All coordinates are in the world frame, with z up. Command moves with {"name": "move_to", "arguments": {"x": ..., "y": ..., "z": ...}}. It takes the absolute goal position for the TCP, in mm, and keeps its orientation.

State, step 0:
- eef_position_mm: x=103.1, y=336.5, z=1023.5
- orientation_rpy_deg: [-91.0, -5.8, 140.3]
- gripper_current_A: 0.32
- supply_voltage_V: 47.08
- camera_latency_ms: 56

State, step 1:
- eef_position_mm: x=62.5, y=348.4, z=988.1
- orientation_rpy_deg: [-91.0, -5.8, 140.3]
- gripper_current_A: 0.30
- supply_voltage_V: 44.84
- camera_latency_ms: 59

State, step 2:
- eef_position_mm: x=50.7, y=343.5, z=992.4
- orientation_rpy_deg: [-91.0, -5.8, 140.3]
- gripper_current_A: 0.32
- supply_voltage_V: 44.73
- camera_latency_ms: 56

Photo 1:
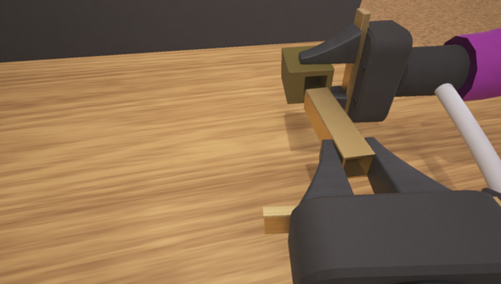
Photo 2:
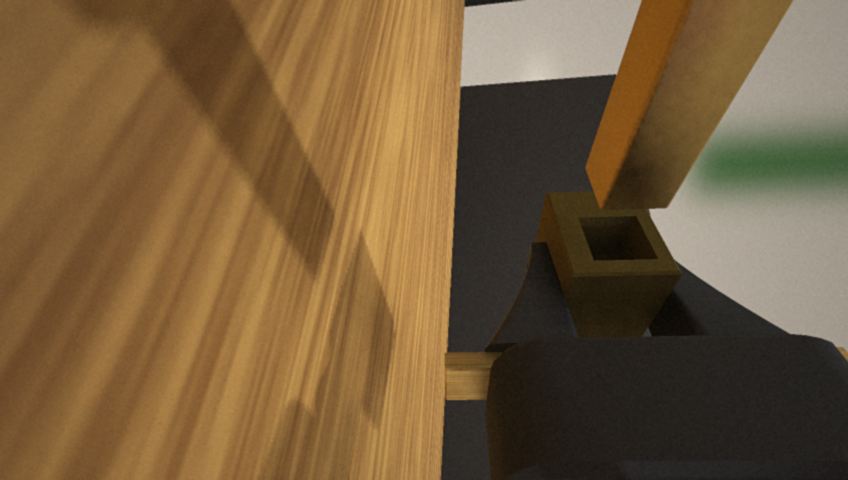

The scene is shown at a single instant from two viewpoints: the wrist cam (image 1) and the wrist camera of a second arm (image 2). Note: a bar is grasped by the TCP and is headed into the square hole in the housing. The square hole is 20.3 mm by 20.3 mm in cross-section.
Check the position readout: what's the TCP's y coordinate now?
343.5
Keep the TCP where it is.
{"name": "move_to", "arguments": {"x": 50.7, "y": 343.5, "z": 992.4}}
